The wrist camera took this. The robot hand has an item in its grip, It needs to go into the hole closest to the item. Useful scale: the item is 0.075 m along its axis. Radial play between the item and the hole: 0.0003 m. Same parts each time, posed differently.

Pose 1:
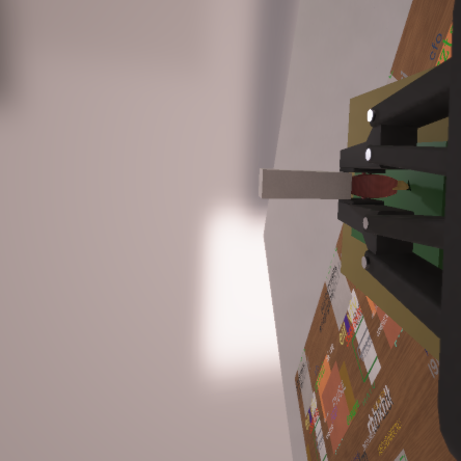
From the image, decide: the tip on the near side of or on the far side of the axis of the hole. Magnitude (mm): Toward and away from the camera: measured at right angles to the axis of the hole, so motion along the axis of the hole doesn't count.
Far side, 0.2 mm
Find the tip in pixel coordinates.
(407, 186)
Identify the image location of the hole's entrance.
(408, 186)

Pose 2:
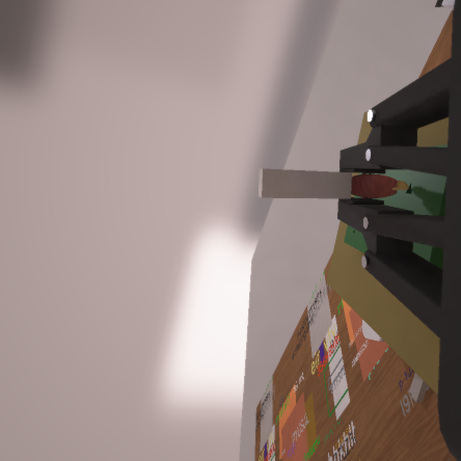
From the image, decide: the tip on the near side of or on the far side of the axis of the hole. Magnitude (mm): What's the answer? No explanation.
Near side, 0.2 mm
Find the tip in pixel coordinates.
(407, 187)
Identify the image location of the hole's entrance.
(409, 190)

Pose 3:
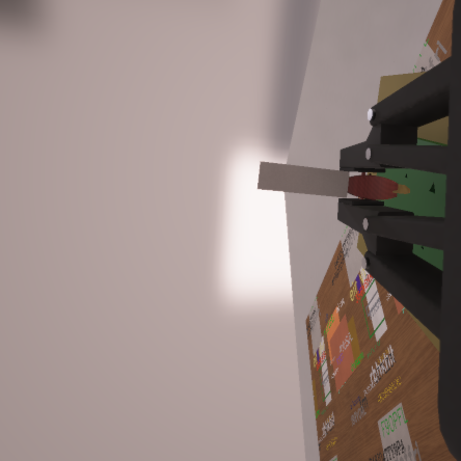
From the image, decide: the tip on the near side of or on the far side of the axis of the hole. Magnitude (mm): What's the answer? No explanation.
Far side, 1.9 mm
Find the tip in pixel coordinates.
(409, 191)
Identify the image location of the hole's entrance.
(432, 188)

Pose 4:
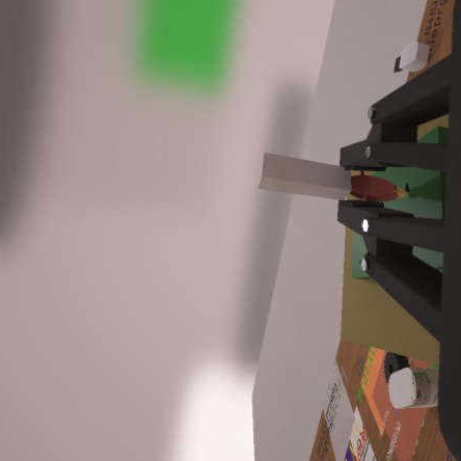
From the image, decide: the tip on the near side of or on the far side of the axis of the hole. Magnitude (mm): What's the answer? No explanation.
Near side, 2.3 mm
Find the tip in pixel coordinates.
(407, 194)
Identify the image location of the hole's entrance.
(406, 188)

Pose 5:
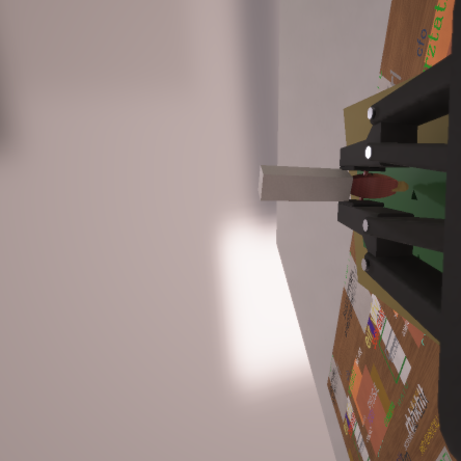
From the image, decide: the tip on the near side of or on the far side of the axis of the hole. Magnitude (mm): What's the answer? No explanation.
Far side, 2.0 mm
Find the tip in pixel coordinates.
(407, 186)
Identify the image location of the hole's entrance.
(413, 196)

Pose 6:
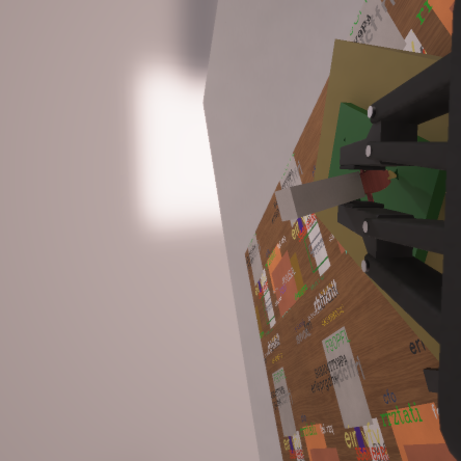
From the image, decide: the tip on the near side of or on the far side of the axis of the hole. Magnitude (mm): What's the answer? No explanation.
Far side, 0.1 mm
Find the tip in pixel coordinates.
(394, 174)
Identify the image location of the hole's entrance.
(395, 174)

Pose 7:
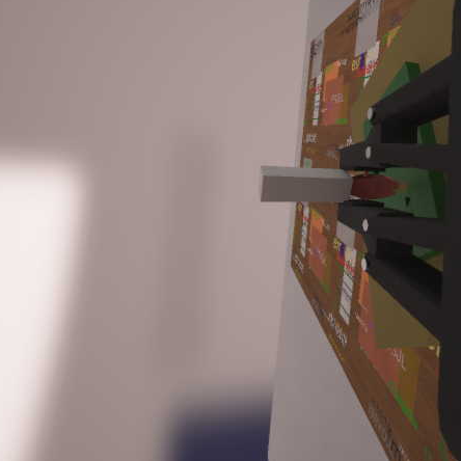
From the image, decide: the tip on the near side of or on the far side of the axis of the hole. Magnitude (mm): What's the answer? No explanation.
Near side, 1.1 mm
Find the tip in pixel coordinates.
(407, 187)
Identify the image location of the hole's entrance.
(407, 200)

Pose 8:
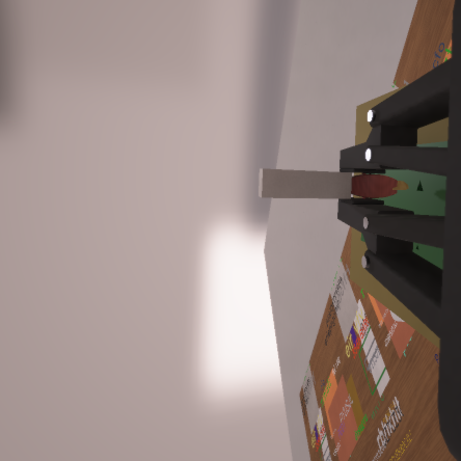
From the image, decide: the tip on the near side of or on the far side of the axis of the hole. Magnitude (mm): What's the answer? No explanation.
0.0 mm
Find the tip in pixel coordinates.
(407, 187)
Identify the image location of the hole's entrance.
(419, 187)
